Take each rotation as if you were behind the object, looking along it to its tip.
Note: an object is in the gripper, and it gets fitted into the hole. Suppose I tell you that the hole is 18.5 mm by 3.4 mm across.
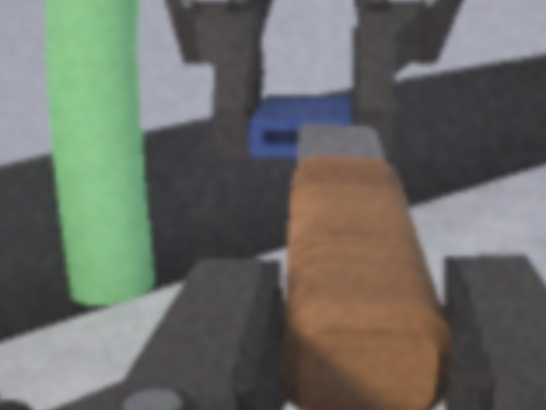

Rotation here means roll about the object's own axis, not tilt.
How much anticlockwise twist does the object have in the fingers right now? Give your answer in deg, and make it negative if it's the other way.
-5
